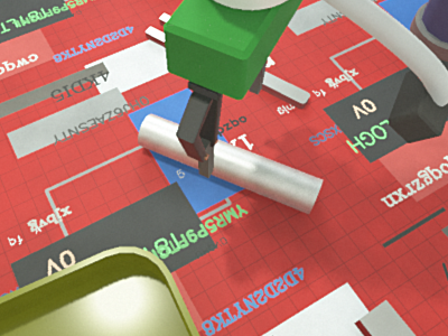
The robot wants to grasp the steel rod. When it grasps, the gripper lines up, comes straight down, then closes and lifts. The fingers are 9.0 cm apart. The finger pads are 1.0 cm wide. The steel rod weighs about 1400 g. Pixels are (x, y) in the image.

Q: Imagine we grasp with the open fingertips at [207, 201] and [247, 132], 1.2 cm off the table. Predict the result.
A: It's held firmly, and lifts cleanly.
